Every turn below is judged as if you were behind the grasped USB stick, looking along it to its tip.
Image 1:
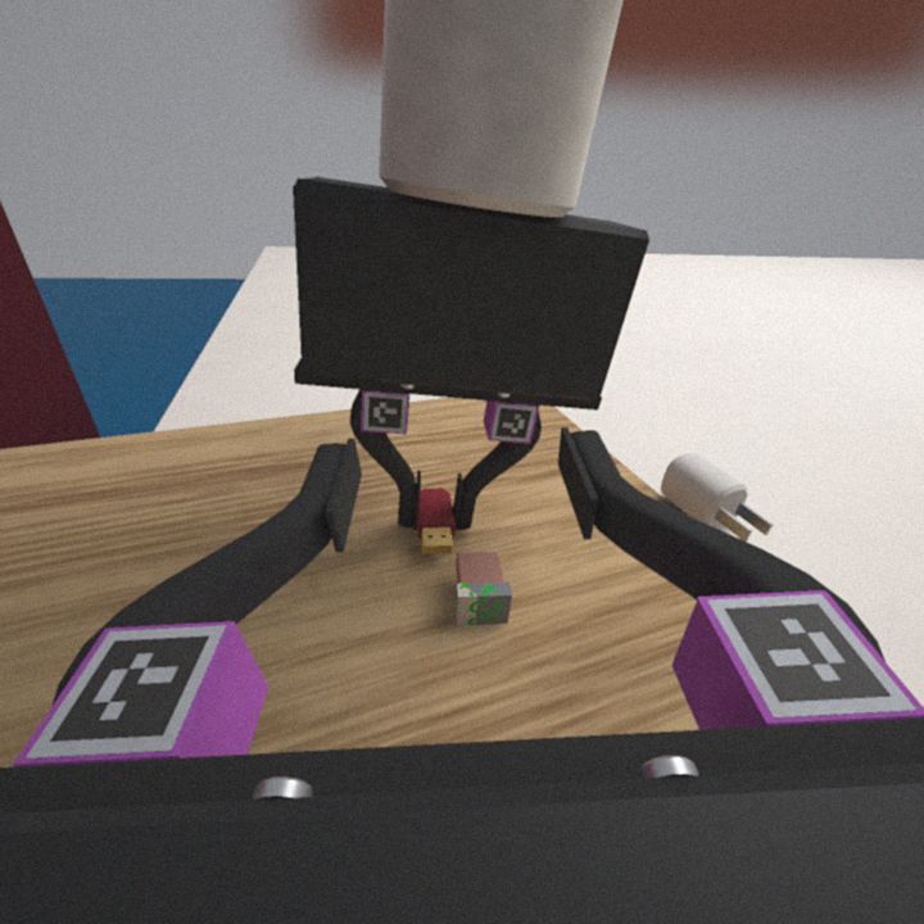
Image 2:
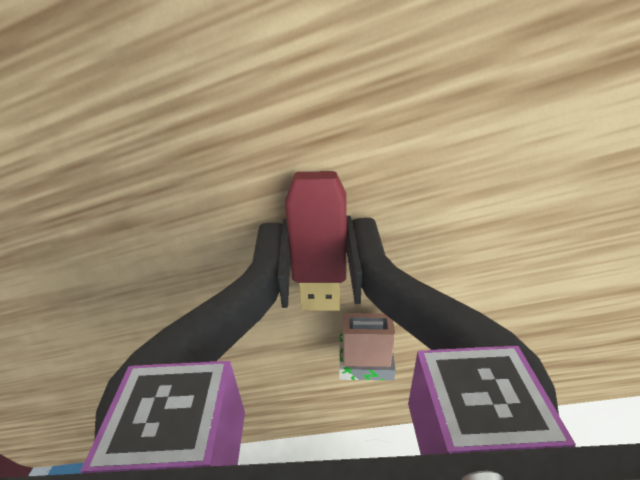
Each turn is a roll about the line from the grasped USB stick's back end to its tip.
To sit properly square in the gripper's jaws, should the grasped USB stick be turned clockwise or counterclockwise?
Counterclockwise
